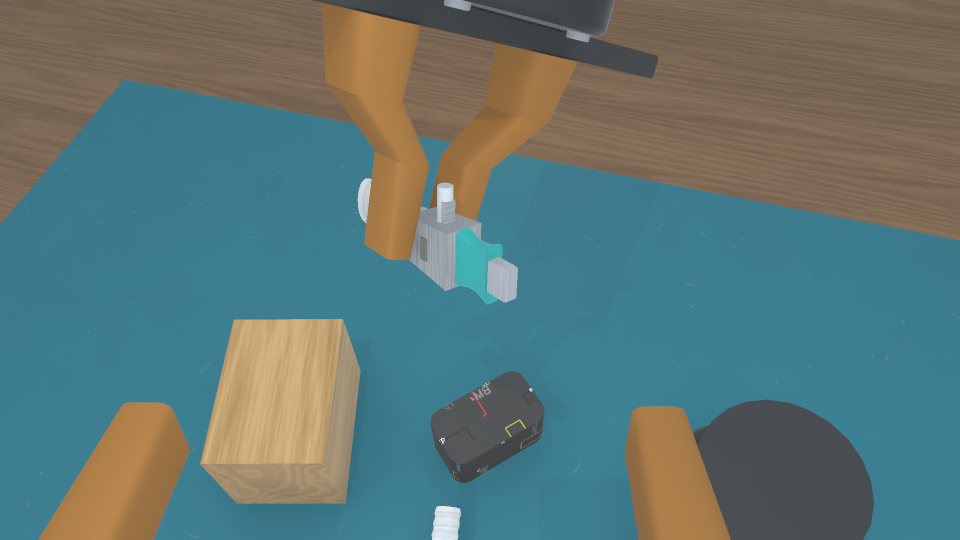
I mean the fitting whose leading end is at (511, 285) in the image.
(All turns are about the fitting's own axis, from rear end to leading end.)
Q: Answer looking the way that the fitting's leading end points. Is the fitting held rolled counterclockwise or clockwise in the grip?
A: clockwise

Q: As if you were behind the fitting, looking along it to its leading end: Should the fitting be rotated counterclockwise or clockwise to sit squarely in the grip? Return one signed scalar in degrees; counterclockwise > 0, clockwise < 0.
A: 15
